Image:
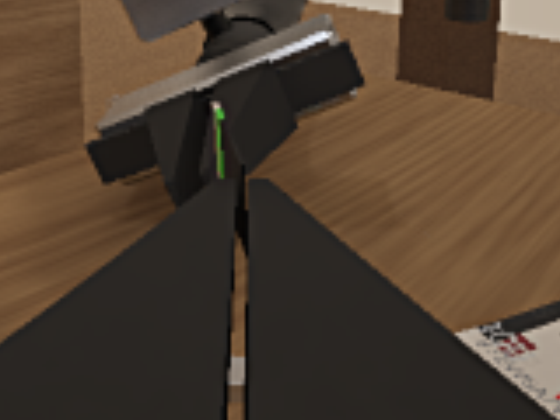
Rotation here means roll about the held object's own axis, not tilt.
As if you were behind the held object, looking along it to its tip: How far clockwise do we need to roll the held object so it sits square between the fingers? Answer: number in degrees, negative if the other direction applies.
4
